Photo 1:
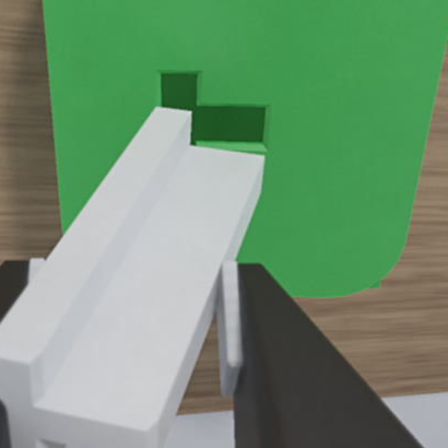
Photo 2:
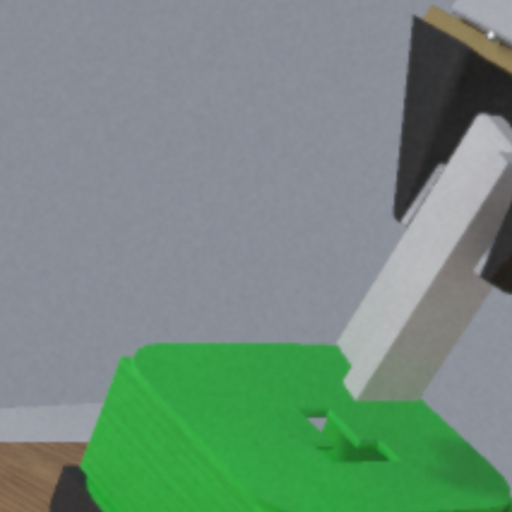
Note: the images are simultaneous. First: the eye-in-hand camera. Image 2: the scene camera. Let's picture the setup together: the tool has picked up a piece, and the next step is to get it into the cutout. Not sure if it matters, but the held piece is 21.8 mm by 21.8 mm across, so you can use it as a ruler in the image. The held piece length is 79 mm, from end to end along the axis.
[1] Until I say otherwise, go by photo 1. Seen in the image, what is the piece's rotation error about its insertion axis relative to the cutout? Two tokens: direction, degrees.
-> clockwise 2
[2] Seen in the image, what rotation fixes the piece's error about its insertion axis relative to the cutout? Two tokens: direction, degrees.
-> anticlockwise 2
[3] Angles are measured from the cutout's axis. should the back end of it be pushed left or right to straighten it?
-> right
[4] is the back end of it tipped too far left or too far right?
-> left
